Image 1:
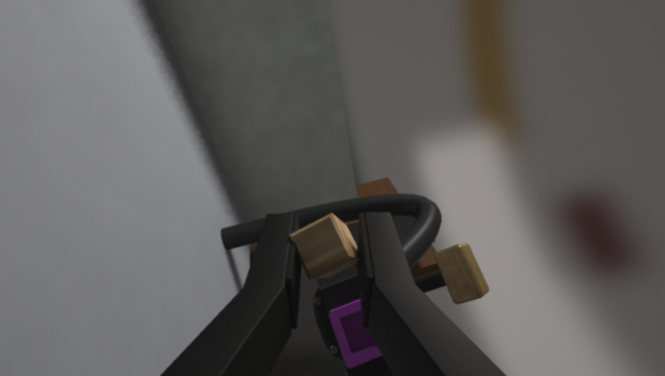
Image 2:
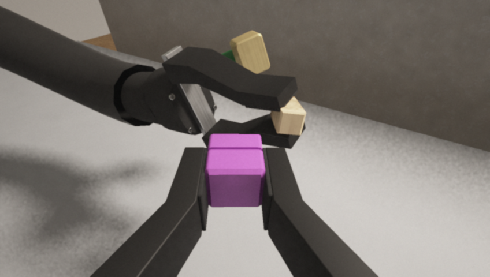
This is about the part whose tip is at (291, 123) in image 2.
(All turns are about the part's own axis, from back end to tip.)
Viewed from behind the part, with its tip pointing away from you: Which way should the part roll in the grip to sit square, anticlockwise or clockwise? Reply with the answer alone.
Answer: Clockwise
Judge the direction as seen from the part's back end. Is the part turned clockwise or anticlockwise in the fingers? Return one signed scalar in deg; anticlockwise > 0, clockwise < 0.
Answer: 25
